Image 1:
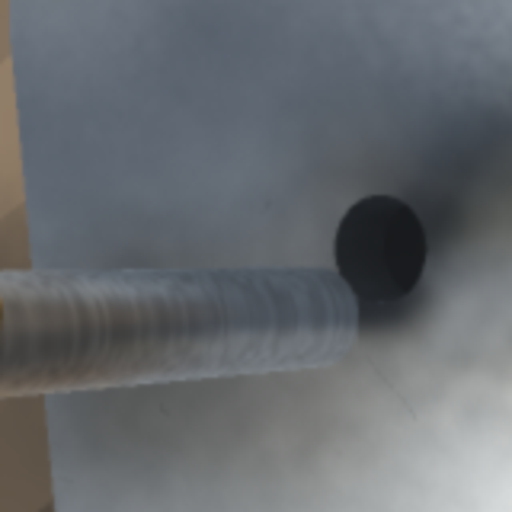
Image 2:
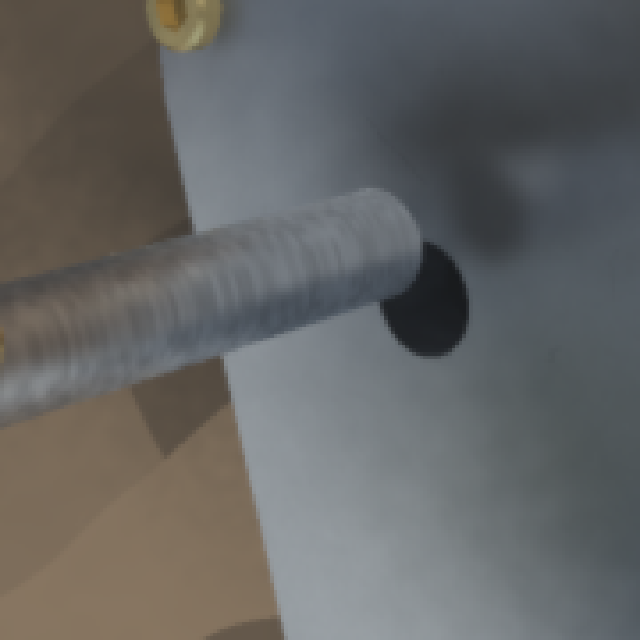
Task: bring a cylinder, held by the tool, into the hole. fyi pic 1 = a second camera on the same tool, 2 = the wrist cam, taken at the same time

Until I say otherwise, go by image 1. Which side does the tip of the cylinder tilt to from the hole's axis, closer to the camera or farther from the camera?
Closer
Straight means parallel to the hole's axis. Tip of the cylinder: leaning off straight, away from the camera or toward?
Toward
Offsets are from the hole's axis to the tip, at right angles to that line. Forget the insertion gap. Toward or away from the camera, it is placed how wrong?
Too far away from the camera
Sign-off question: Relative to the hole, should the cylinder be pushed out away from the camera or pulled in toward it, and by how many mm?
In toward the camera, 2.1 mm
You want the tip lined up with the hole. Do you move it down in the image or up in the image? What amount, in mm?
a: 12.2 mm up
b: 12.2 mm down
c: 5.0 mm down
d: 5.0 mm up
d
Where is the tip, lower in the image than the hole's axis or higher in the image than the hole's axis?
Lower
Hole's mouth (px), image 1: x=379, y=248
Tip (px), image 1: x=318, y=316
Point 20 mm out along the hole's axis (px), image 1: x=230, y=251
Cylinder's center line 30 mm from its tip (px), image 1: x=31, y=332
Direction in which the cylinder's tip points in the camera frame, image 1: [0.59, 0.11, 0.80]
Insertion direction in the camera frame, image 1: [0.55, 0.11, 0.83]
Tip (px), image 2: x=377, y=243
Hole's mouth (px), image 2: x=422, y=298
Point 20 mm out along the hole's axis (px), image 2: x=218, y=361
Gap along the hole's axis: 6.0 mm
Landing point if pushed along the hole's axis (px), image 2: x=434, y=228
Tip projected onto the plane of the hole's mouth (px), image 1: x=360, y=313
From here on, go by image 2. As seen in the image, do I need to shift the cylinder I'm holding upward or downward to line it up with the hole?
downward
